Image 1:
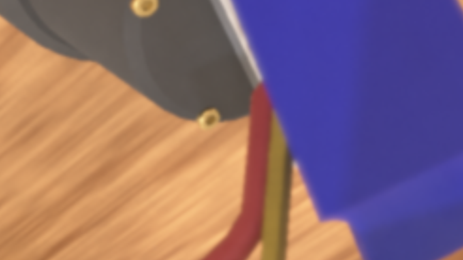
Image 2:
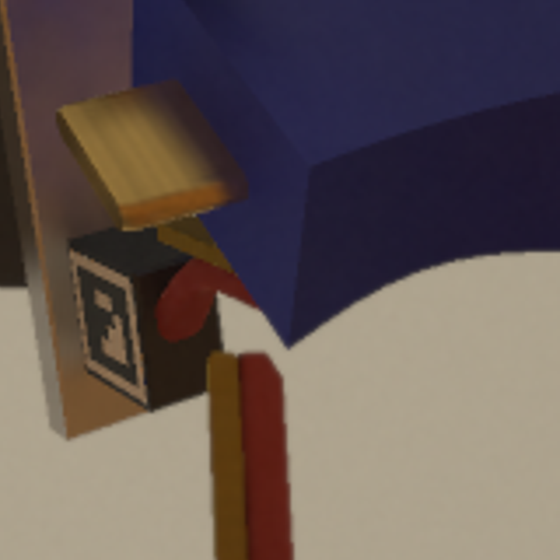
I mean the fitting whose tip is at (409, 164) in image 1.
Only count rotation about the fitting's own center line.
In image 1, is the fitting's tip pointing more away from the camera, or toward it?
Away

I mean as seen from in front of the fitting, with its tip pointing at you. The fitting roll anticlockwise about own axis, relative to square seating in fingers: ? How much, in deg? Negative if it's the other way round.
-26.1

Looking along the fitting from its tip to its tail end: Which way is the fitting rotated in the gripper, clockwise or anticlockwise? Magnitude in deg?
Clockwise, 26.1°

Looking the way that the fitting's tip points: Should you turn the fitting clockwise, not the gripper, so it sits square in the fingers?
Yes

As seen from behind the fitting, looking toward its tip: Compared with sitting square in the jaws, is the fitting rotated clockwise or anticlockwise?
Anticlockwise
